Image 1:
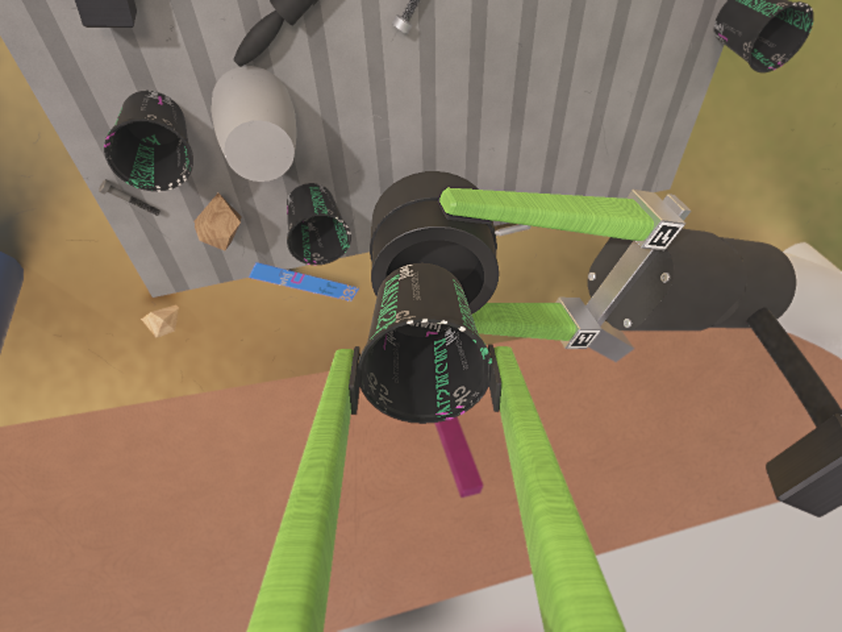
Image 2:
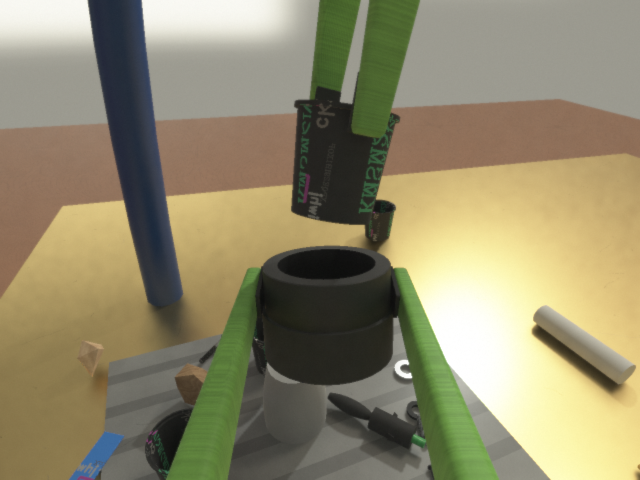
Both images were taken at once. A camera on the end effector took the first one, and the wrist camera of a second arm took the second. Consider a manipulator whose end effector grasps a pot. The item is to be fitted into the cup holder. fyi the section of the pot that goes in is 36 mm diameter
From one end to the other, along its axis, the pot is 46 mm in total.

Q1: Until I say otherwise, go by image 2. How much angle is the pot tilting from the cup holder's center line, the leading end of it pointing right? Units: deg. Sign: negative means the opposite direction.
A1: -10.4

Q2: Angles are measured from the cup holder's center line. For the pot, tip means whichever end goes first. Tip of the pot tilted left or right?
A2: Left

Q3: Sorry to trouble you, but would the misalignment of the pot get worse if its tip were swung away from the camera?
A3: No

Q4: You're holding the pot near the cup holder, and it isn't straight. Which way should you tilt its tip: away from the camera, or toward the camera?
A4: away
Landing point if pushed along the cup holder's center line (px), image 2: (331,257)
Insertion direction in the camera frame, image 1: [-0.02, -0.70, 0.71]
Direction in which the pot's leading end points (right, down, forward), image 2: [-0.15, 0.97, 0.21]
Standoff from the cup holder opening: 19 mm
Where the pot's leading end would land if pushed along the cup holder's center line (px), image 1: (419,271)

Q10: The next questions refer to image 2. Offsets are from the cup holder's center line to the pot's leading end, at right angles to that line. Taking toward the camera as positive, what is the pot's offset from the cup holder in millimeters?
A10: -8 mm

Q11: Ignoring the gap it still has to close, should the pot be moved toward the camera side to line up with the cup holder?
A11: Yes
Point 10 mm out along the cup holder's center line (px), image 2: (325,240)
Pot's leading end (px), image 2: (330,216)
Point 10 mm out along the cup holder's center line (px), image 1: (435,295)
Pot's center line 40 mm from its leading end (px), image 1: (424,363)
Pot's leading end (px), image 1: (420,301)
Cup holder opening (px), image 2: (326,262)
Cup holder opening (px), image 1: (435,280)
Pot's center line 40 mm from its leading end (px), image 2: (344,125)
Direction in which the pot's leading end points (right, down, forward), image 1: [-0.03, -0.55, 0.83]
